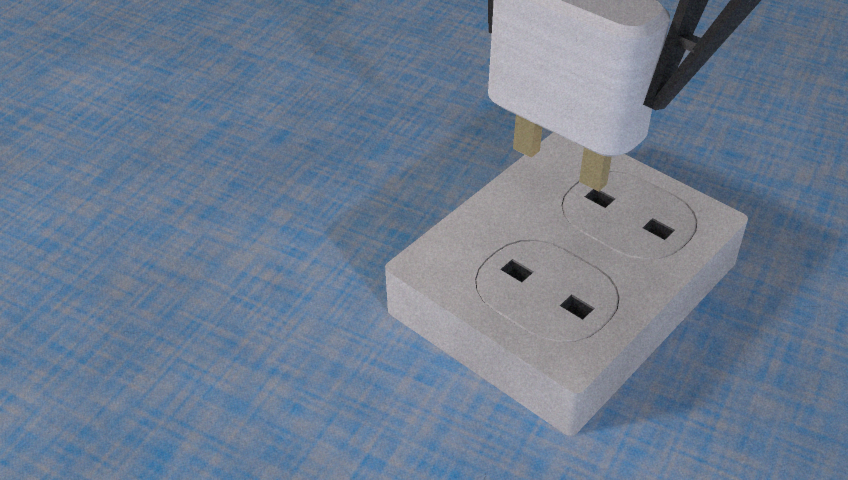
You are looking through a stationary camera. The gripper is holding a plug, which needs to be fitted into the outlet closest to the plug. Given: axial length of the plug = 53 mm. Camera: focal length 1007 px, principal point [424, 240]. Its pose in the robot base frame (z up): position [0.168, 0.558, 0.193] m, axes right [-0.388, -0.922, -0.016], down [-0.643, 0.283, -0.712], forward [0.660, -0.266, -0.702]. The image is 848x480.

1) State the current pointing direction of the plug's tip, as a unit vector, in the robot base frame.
[-0.03, 0.04, -1.00]

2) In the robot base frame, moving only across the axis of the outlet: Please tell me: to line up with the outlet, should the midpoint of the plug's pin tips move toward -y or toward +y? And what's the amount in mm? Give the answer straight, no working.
+y, 4.4 mm

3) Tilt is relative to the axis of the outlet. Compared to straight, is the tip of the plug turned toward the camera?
Yes

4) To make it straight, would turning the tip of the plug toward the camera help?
No
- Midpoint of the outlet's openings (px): [546, 288]
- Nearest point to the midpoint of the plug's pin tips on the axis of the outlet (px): [556, 187]
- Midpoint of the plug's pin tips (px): [558, 167]
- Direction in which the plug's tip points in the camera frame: [-0.01, 0.74, 0.67]

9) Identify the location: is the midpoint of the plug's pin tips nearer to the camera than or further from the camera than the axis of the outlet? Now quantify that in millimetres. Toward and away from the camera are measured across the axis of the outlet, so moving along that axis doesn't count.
Further, 8.3 mm

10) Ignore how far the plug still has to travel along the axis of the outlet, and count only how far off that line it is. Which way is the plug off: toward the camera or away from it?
Away from the camera, 8.3 mm.
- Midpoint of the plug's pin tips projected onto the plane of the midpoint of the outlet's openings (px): [548, 268]

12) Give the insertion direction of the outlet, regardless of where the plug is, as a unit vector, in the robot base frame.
[0.00, 0.00, -1.00]

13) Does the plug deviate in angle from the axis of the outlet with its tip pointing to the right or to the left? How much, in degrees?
Left, 1°

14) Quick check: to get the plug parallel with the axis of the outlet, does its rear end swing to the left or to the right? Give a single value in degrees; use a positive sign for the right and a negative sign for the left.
-1

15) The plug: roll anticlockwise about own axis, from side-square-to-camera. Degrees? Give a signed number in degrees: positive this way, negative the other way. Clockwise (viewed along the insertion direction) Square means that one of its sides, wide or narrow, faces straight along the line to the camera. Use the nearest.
-31
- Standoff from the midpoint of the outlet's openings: 39.6 mm
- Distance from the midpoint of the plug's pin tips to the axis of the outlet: 8.3 mm
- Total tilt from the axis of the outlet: 3°
